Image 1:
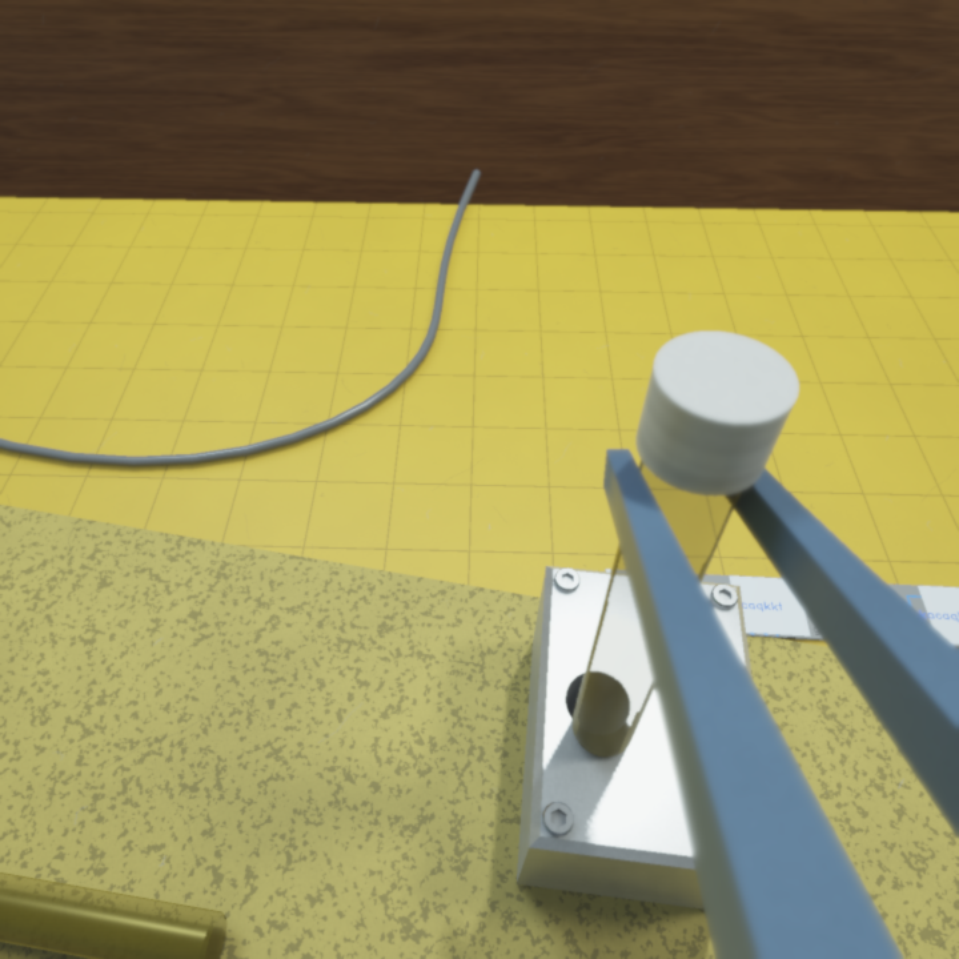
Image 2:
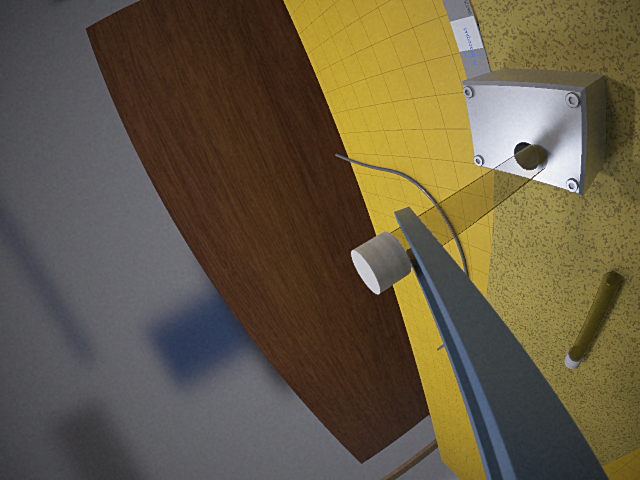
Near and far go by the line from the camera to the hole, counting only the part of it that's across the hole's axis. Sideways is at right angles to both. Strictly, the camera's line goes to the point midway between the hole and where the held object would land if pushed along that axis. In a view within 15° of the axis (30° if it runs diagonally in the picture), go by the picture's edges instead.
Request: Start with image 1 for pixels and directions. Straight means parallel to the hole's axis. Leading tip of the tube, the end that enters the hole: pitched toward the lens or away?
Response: Toward the lens
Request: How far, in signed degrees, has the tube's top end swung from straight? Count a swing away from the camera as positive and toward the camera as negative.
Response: +3°
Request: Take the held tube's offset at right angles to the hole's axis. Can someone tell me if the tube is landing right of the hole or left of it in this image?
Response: It's landing right of it.
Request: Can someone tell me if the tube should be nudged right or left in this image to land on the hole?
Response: It should be nudged left.
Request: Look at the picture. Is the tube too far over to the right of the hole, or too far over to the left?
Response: right
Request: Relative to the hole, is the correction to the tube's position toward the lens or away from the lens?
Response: Away from the lens
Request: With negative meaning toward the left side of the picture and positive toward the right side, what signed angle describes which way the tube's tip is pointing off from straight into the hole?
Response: +2°
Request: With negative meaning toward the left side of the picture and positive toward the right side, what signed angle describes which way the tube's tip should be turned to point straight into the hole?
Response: -2°
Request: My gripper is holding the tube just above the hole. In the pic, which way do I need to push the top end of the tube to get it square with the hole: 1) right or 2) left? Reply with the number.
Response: 1
